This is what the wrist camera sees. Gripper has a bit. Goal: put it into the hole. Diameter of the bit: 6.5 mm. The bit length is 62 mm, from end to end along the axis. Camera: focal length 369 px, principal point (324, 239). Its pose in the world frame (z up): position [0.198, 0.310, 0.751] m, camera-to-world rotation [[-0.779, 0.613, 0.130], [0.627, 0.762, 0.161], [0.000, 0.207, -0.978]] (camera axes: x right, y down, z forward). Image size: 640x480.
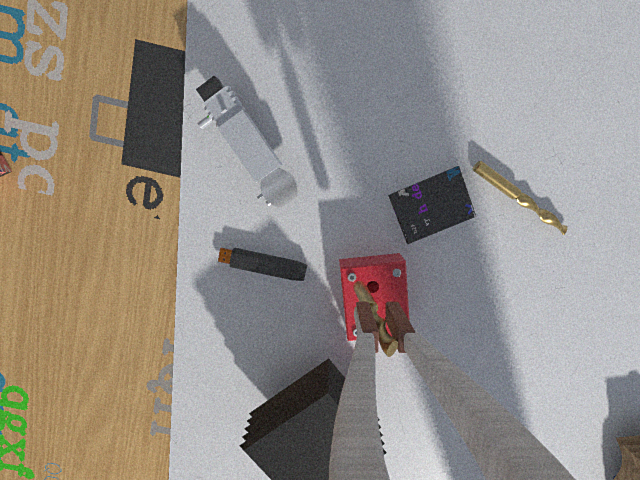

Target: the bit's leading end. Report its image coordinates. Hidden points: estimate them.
(359, 286)
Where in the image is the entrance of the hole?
(372, 286)
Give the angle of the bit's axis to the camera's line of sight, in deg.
22°
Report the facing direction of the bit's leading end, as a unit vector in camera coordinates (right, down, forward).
[-0.09, -0.22, 0.97]
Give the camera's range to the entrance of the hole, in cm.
19.7 cm
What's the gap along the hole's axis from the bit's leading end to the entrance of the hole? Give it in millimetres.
7.6 mm
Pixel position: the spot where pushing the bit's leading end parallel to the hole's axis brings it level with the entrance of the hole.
(357, 281)
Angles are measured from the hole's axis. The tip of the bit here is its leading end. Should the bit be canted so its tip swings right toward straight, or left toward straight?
Right
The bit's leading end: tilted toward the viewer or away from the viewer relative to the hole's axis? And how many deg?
Toward, 2°
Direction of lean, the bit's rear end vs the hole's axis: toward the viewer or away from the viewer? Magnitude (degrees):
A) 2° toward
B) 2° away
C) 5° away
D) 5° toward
B
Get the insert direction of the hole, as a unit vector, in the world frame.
[0.00, 0.00, -1.00]
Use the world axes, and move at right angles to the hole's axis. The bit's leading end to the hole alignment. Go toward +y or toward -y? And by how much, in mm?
+y, 7.1 mm
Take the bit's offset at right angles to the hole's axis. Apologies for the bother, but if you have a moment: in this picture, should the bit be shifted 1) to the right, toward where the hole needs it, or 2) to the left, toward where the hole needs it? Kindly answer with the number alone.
1
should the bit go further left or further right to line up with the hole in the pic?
further right
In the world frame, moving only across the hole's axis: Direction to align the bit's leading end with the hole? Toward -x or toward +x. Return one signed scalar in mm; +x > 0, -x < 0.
-4.3
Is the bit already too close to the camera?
Yes
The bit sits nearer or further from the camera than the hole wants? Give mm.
Nearer, 5.2 mm.
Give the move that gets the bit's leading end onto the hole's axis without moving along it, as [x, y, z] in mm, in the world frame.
[-4.3, 7.1, 0.0]
